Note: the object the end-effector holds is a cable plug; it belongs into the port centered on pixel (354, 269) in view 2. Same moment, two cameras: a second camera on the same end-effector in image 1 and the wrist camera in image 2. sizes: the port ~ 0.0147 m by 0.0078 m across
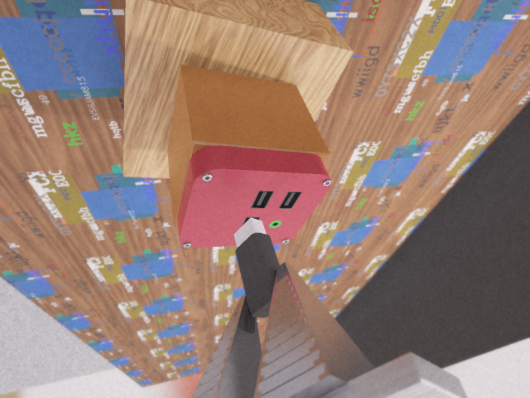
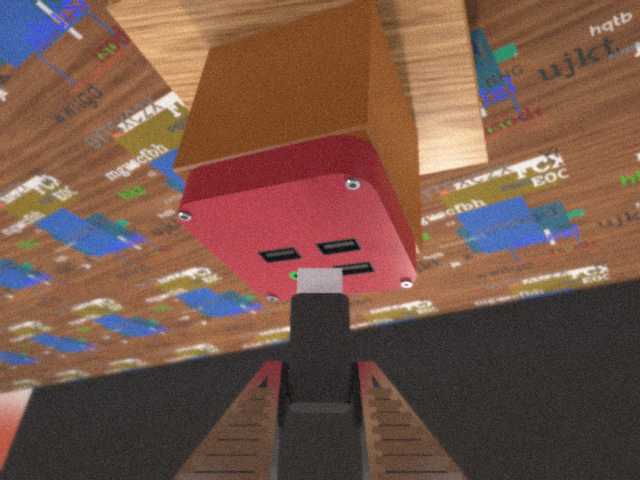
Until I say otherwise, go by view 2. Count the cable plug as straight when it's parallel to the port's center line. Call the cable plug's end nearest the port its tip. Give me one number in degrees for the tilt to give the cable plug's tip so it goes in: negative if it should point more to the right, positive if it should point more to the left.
-4°

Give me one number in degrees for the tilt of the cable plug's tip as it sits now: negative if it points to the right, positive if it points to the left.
+4°

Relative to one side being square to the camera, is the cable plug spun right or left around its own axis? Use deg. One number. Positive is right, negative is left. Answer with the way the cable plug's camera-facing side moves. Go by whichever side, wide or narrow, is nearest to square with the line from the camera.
0

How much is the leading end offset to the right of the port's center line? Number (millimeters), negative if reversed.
-12.1

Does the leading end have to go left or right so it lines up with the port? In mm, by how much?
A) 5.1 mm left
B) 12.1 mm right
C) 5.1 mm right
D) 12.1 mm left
B

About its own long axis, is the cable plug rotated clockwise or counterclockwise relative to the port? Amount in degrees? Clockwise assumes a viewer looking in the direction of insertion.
Clockwise, 22°

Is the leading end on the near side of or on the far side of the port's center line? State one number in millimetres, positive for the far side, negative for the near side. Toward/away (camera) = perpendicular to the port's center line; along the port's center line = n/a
-26.7

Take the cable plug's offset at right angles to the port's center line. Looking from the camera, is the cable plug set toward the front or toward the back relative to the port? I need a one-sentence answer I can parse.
It is set toward the front.

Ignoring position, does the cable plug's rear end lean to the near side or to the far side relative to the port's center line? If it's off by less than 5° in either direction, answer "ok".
ok

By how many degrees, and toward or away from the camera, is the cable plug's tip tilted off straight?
2 degrees, away from the camera.
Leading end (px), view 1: [247, 227]
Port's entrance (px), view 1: [290, 200]
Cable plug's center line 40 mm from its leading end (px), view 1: [268, 300]
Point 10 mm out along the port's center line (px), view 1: [295, 214]
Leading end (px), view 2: [320, 273]
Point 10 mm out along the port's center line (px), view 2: [352, 291]
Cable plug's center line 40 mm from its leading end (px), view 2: [320, 394]
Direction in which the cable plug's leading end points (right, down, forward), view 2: [0.00, -0.83, 0.56]
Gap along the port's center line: 17.2 mm
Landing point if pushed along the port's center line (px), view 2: [323, 230]
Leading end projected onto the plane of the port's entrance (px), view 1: [241, 200]

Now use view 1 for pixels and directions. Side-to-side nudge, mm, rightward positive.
26.1 mm
